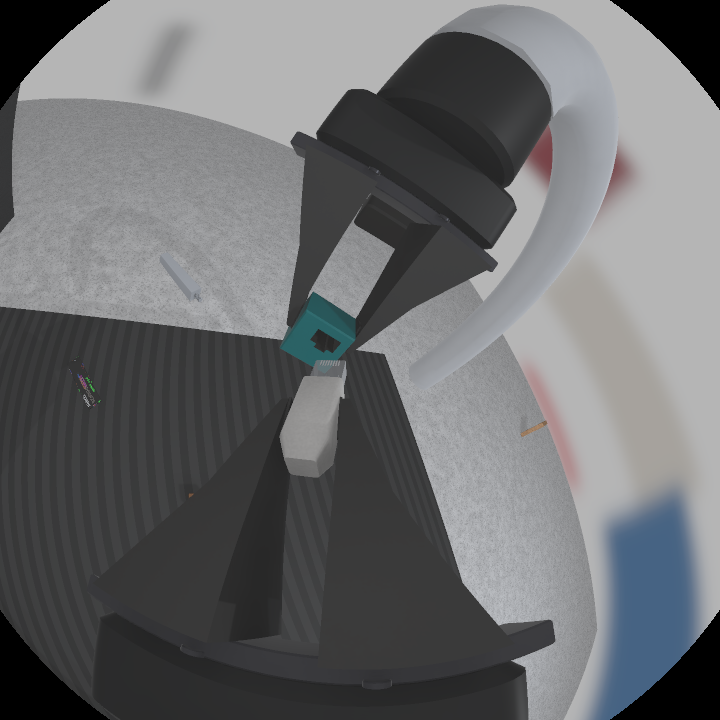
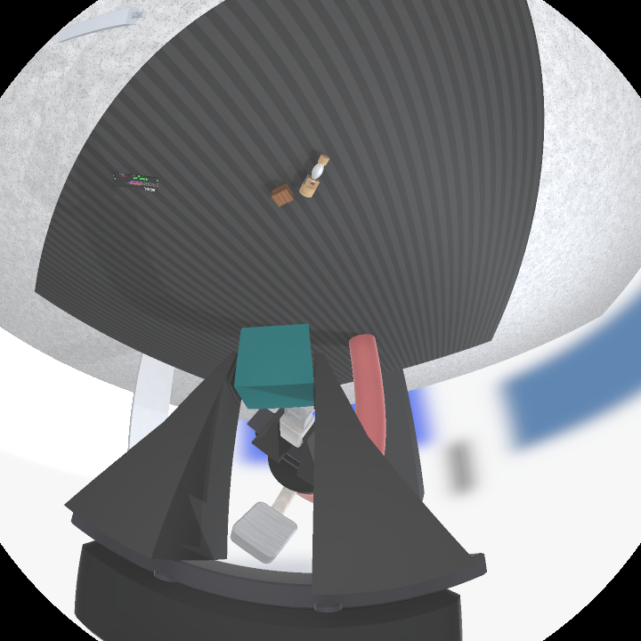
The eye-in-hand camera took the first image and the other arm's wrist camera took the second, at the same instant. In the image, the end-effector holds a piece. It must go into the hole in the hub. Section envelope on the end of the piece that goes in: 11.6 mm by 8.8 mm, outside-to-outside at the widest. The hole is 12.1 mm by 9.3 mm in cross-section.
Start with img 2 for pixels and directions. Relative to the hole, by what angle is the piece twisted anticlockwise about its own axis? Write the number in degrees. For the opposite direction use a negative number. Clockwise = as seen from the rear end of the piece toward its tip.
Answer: 39
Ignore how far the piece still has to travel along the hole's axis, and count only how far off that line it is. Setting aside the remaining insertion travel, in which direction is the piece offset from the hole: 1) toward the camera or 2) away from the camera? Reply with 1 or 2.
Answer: 1
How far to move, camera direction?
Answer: 2 mm away from the camera.
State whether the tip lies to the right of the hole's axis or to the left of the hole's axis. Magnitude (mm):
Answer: 4 mm right
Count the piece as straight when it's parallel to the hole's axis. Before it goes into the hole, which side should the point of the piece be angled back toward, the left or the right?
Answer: It should be angled back toward the left.
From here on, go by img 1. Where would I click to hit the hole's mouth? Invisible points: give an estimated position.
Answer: (325, 341)
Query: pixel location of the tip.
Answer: (331, 366)
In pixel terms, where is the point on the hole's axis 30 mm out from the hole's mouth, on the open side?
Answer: (317, 388)
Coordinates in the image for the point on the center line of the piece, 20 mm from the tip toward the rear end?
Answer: (321, 400)
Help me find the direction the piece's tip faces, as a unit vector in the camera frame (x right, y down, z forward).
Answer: [0.09, -0.54, 0.84]
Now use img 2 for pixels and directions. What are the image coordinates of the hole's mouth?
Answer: (286, 389)
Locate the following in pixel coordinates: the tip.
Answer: (299, 407)
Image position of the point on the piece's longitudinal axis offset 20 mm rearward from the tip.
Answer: (297, 421)
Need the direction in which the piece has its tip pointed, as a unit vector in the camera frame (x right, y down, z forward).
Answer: [0.13, -0.68, -0.72]
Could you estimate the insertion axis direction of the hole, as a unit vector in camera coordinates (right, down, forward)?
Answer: [0.02, -0.68, -0.74]
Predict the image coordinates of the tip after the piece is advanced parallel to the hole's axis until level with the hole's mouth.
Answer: (296, 391)
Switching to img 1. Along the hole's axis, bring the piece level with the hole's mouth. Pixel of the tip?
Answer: (334, 343)
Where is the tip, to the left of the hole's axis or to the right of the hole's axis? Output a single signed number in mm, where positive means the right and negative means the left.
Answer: 4
